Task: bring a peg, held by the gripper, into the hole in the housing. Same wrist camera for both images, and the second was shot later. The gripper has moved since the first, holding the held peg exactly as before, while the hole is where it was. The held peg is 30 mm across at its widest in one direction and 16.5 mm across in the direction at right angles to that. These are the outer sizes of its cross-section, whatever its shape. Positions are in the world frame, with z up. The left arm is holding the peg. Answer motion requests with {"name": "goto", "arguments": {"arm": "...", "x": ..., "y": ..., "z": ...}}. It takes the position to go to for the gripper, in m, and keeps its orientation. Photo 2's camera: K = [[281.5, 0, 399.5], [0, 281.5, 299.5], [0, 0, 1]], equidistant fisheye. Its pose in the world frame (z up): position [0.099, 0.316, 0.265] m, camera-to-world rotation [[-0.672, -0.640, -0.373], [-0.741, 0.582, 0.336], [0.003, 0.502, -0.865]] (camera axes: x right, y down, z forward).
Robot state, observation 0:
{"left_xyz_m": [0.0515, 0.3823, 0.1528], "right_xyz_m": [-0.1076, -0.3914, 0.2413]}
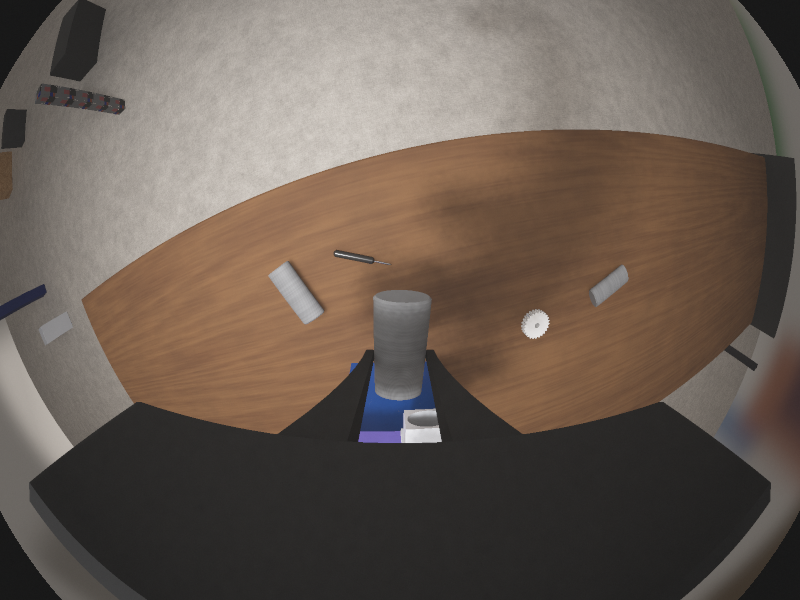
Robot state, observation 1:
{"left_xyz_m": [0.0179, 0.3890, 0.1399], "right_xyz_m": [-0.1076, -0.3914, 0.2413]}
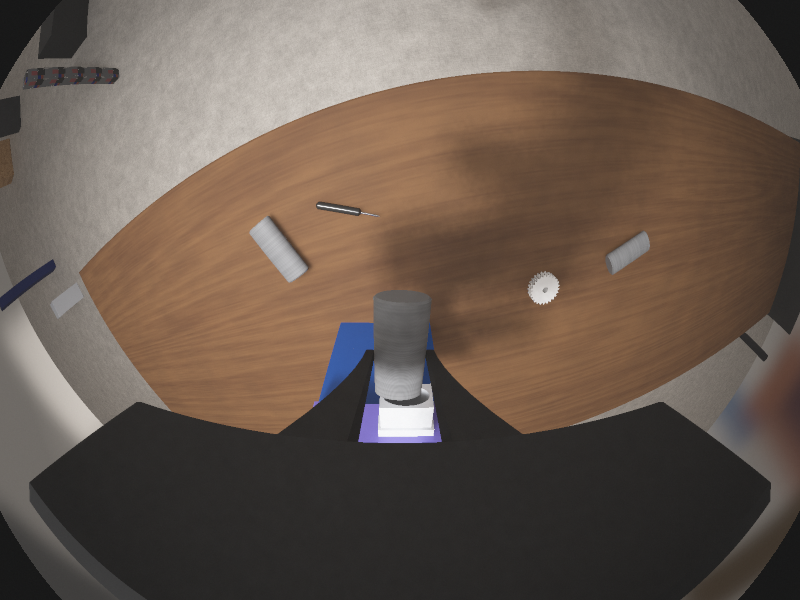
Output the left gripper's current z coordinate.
0.1399 m
